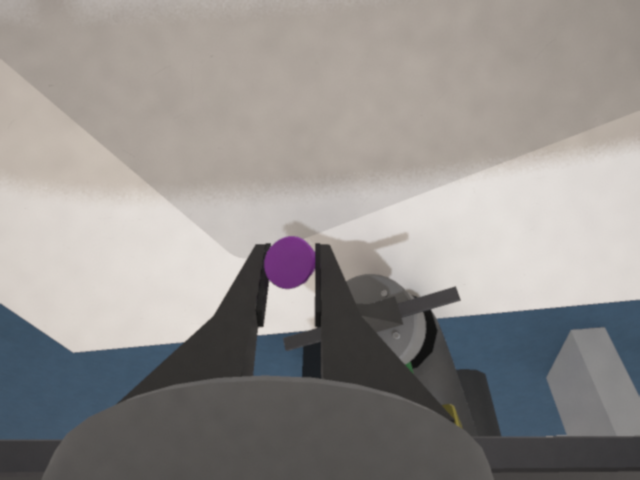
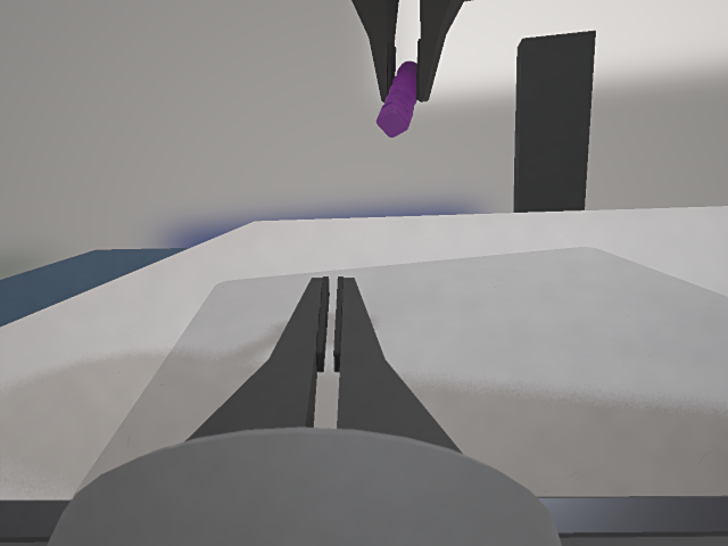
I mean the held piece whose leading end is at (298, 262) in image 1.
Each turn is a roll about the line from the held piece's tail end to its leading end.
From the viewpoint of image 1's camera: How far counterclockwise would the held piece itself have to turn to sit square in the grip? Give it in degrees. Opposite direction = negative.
+26
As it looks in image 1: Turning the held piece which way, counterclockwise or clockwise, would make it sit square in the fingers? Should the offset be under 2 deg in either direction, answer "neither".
Counterclockwise
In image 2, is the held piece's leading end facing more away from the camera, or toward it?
Toward
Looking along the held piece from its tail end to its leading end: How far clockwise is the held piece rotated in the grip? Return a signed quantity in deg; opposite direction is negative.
+26
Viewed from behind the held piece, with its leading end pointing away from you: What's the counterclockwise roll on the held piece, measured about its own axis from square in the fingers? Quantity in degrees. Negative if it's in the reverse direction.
-26
